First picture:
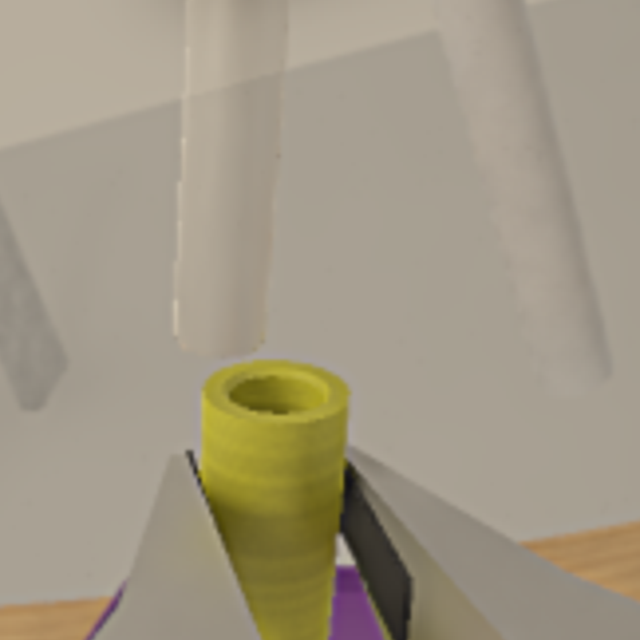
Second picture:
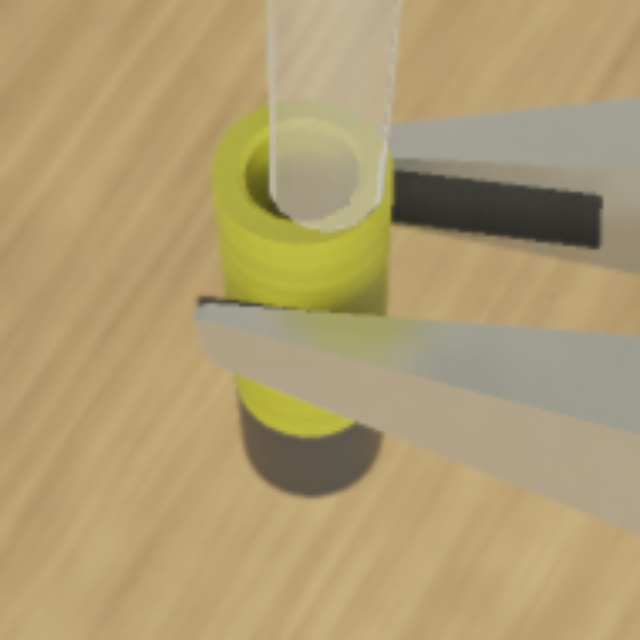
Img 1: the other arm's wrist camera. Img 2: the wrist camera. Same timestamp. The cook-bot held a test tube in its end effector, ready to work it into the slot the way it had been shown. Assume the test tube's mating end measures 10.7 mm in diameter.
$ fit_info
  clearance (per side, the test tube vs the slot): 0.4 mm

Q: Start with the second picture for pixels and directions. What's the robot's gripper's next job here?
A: Swing the test tube's rear end 2.3° left, pivoting on its tip. Shift the test tube 2.3 mm left and 8.9 mm away from the camera. Then guide it straight in.
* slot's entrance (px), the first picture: (276, 389)
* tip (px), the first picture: (218, 340)
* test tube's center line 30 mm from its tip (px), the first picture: (234, 86)
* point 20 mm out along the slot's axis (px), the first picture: (283, 235)
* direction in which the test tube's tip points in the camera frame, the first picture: [-0.02, 0.95, 0.30]
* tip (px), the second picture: (326, 188)
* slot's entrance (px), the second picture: (301, 169)
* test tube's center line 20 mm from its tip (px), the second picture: (332, 43)
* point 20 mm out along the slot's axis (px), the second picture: (296, 38)
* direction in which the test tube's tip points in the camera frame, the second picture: [-0.05, 0.63, 0.78]
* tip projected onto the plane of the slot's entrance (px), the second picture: (327, 241)
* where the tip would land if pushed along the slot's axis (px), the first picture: (216, 409)
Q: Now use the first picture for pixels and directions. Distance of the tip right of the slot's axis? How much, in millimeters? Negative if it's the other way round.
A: -7.1
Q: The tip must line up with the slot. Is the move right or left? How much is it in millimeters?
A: right, 7.1 mm
